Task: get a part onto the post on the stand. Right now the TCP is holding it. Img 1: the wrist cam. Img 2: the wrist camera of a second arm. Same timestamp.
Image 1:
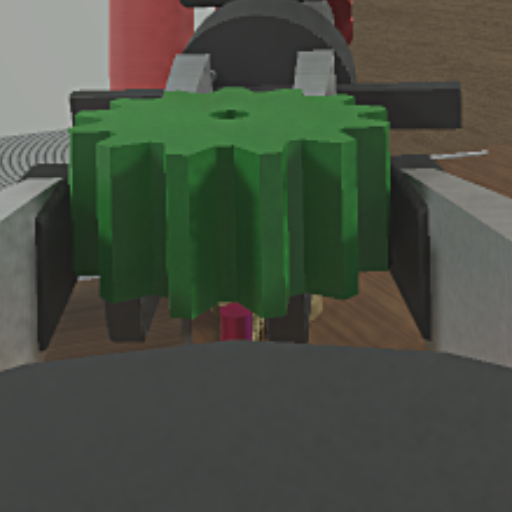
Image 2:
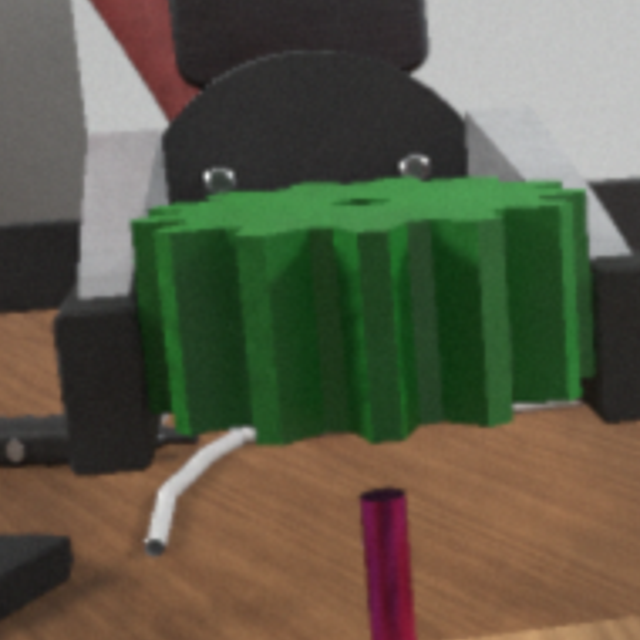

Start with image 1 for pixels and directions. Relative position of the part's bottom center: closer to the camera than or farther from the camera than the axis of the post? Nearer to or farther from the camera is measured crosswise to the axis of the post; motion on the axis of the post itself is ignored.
Closer
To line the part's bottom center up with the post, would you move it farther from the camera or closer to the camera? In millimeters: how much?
Farther, 3.9 mm
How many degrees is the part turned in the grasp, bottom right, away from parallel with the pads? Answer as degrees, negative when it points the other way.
0
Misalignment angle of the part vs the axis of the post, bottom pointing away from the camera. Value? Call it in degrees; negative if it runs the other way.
0
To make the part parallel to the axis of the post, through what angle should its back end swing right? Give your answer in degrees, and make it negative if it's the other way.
0
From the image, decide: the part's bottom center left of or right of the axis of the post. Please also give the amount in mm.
Left, 0.4 mm
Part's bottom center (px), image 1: (232, 247)
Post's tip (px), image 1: (236, 310)
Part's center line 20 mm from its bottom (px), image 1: (229, 118)
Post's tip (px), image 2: (382, 494)
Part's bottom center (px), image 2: (375, 385)
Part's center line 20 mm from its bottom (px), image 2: (361, 208)
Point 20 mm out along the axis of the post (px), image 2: (369, 319)
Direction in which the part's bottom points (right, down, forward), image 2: [0.05, 0.97, 0.23]
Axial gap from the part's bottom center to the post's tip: 11.6 mm
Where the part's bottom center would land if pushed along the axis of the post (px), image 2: (383, 484)
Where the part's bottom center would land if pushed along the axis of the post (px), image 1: (234, 321)
